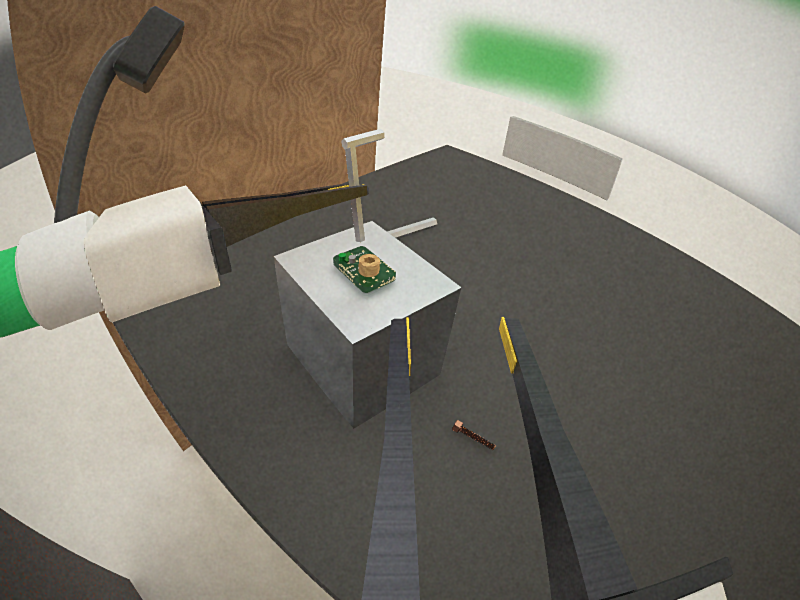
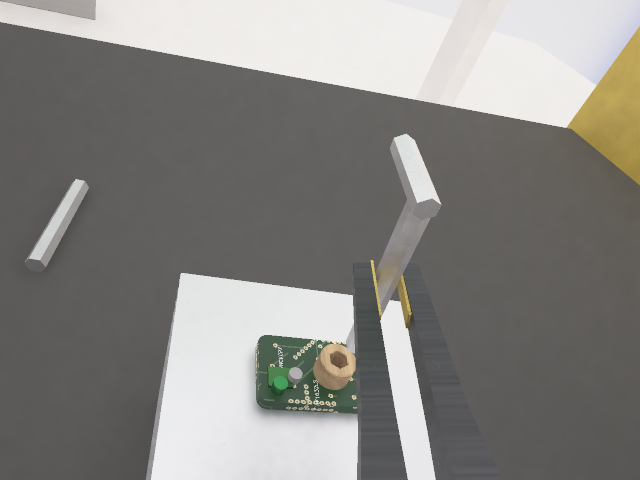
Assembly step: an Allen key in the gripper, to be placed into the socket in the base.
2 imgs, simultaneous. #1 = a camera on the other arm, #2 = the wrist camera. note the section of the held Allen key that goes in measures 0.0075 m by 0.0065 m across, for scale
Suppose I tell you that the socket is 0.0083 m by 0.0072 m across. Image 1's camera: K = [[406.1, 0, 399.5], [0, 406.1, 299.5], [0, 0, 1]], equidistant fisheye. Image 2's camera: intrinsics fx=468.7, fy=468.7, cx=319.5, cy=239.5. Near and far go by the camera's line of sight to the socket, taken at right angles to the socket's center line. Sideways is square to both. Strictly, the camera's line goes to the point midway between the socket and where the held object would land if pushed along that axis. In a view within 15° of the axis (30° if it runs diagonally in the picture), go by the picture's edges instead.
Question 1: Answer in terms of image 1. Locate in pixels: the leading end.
(360, 240)

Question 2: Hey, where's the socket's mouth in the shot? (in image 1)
(369, 259)

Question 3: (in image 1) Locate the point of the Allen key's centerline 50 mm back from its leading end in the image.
(352, 172)

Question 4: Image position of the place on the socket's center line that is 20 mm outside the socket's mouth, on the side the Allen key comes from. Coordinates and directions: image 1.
(370, 236)

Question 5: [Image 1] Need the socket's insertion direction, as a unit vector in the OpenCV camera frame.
[-0.08, 0.74, 0.66]

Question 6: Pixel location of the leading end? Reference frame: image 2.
(354, 346)

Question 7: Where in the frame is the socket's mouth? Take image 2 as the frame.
(339, 359)

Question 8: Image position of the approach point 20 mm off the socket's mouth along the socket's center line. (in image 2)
(356, 328)

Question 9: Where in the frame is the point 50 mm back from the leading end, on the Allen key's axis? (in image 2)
(398, 252)

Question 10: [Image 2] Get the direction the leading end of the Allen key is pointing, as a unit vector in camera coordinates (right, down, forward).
[-0.20, 0.69, 0.69]

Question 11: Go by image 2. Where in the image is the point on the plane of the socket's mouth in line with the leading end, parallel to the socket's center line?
(337, 375)

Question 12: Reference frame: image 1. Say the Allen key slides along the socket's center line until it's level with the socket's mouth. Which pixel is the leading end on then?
(359, 261)

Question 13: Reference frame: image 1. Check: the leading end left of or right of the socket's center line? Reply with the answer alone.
left

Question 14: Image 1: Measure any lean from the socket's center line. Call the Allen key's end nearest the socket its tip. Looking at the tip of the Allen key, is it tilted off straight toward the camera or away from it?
Toward

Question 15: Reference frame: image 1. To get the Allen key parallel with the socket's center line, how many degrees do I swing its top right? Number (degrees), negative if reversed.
7

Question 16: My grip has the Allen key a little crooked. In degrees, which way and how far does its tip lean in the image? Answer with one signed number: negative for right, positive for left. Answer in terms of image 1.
-7°

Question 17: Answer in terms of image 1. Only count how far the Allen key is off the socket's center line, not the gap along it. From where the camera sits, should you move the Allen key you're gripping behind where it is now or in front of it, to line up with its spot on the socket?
Behind

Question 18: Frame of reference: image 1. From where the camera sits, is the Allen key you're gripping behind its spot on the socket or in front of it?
In front
